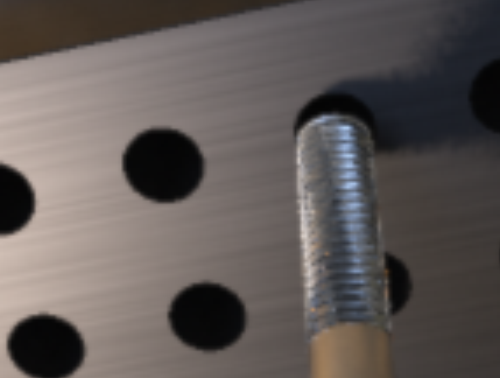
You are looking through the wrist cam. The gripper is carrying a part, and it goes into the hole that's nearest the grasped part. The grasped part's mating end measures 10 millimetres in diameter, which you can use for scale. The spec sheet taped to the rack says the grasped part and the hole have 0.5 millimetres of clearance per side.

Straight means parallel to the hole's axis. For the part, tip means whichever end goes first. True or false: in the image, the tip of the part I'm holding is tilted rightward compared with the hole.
False

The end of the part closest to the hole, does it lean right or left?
It leans left.

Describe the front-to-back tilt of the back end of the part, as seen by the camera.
Leaning away from the camera
